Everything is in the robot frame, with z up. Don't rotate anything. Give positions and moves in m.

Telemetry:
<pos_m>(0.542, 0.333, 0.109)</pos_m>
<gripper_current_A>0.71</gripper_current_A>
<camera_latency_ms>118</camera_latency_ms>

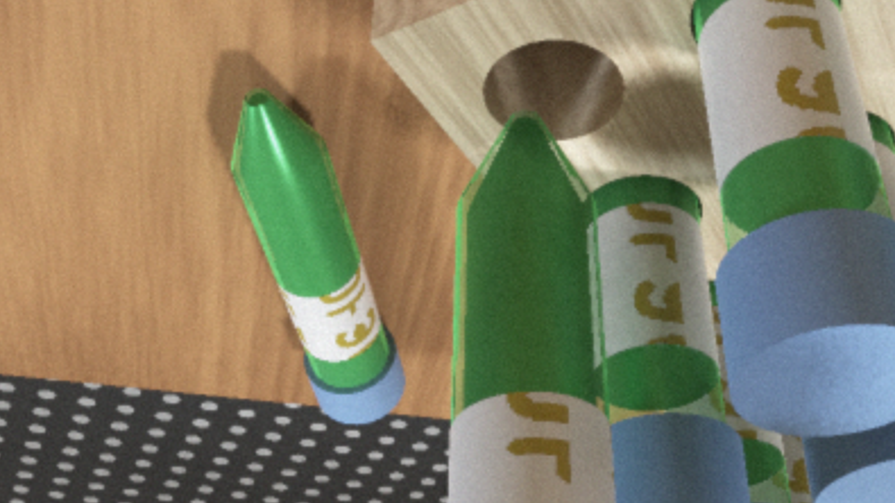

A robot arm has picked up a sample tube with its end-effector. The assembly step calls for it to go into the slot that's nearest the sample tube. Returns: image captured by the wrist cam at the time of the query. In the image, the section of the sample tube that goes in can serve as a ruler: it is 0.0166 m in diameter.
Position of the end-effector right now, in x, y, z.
(0.542, 0.333, 0.109)

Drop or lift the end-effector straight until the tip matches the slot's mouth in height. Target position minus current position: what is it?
(0.000, 0.000, -0.001)
